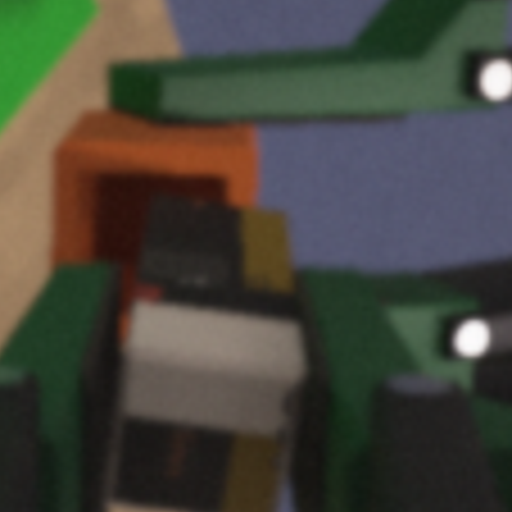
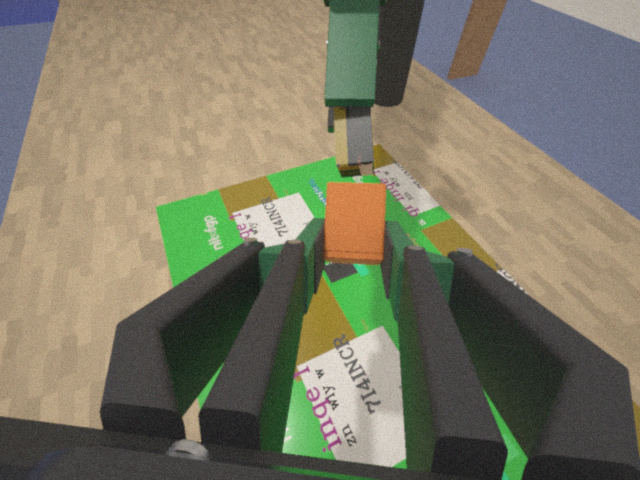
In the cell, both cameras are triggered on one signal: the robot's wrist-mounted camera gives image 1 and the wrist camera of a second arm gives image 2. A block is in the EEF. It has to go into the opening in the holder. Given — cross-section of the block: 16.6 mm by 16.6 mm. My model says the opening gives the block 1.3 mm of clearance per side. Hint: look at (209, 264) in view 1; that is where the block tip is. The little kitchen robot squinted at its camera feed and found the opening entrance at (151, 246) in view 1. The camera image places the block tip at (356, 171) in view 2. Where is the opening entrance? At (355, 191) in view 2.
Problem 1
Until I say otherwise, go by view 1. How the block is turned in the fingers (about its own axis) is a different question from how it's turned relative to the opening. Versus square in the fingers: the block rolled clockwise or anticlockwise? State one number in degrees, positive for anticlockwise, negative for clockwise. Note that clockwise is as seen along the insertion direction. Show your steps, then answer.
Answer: Across its tip, its midline runs from (150, 256) to (268, 272)
Square in the fingers, that would run from (150, 263) to (269, 265)
So it's rolled about 7° clockwise
=> -7
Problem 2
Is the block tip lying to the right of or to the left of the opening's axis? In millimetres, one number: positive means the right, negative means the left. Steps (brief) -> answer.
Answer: Tip at (209, 264), opening at (151, 246)
Gap along the axis ≈ 7.6 mm
Pushed straight in, it lands at (210, 251)
Its miss has a component of 58.6 px to the right
Scale that way ≈ 7.65 px/mm
Offset = 58.6 / 7.65 = 7.7 mm
=> 7.7
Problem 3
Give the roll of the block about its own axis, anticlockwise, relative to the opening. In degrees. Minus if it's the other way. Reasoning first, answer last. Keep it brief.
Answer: Across its tip, its midline runs from (150, 256) to (268, 272)
Matched to the opening, that would run from (150, 261) to (269, 266)
So it's rolled about 6° clockwise
=> -6
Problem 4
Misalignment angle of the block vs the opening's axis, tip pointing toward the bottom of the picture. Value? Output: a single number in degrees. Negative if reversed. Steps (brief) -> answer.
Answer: Tip at (209, 264)
50 mm back along its center line: (202, 434)
If it were straight, that would be at (201, 386)
The difference has a component of 48.3 px toward the bottom of the picture
At about 10.27 px/mm, that's 48.3 / 10.27 = 4.7 mm
Its tail end leans asin(4.7 / 50) = 5° that way, so its tip points toward the top of the picture
=> -5
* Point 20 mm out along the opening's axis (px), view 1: (142, 282)
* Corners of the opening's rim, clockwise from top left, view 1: (80, 170), (229, 175), (222, 320), (77, 314)
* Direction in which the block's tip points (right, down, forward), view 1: [0.10, -0.37, 0.92]
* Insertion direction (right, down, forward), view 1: [0.10, -0.28, 0.95]
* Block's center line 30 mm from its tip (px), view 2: (353, 111)
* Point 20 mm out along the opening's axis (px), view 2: (357, 152)
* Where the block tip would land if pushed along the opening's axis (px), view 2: (355, 186)
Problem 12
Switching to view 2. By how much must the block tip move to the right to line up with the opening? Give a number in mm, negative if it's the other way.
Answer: 0.4
